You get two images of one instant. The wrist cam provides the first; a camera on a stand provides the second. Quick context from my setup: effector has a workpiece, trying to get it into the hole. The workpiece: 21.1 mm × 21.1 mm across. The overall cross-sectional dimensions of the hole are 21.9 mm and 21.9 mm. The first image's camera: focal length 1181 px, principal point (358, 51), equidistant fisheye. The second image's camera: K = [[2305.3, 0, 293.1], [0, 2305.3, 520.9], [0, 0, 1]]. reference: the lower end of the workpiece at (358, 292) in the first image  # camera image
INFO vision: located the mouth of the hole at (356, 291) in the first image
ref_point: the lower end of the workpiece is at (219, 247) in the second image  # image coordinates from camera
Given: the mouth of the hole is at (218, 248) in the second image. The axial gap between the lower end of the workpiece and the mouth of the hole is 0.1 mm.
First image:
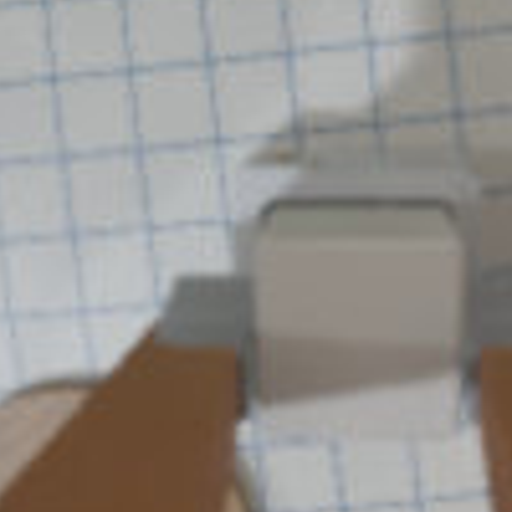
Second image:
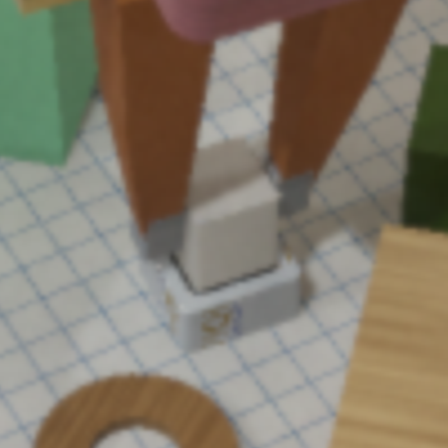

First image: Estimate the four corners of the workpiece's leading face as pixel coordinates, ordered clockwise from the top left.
(274, 210), (442, 210), (440, 372), (276, 371)
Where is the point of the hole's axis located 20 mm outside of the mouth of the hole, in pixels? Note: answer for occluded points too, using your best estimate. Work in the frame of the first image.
(355, 332)
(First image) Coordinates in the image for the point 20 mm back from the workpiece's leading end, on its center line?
(358, 333)
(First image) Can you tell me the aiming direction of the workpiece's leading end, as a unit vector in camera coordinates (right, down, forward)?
[0.00, -0.01, 1.00]
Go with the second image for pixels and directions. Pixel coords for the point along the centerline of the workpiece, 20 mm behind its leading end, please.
(219, 189)
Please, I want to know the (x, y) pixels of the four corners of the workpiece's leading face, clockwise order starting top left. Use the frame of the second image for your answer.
(163, 230), (241, 205), (276, 264), (196, 291)
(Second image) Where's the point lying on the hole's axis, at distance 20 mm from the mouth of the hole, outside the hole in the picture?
(218, 190)
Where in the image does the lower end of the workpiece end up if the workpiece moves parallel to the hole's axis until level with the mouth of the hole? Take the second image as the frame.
(219, 248)
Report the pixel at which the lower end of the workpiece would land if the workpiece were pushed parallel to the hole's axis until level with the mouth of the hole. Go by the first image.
(358, 292)
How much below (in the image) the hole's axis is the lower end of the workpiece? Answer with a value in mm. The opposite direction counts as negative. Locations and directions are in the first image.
0.1
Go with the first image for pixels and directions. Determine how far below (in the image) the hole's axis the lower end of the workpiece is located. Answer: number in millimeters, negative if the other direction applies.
0.1
